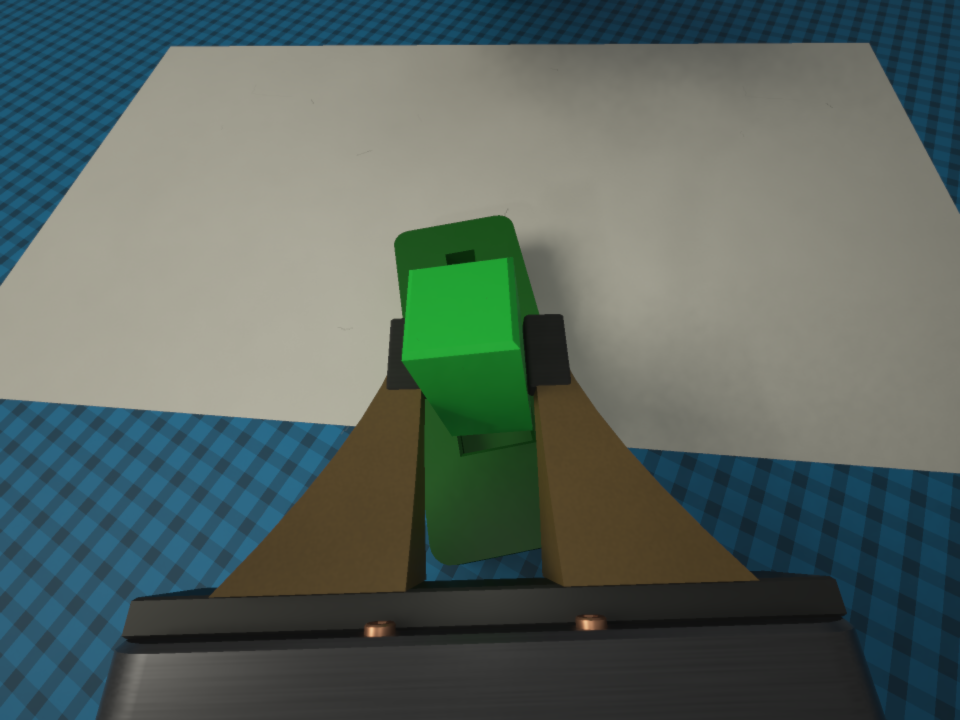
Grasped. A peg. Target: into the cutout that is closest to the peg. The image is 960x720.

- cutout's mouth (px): (492, 411)
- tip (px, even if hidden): (491, 397)
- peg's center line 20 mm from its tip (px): (479, 364)
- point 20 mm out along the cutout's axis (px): (490, 386)
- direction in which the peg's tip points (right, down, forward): [0.16, 0.48, 0.86]
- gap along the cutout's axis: 11.6 mm
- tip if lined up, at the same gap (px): (491, 397)
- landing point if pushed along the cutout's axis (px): (492, 411)
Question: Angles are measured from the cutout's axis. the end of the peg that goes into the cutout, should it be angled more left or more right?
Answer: left
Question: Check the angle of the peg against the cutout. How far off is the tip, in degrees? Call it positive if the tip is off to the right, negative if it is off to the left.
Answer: +6°
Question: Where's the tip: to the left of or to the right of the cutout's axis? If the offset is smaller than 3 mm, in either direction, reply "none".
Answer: none
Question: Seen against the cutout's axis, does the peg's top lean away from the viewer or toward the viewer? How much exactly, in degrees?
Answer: 4 degrees away
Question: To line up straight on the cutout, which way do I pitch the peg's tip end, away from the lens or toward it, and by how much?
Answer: Away from the lens, 4°
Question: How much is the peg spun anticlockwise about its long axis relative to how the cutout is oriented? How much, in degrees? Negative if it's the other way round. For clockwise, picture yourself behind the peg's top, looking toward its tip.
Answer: -9
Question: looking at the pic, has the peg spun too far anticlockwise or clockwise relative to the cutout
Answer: clockwise
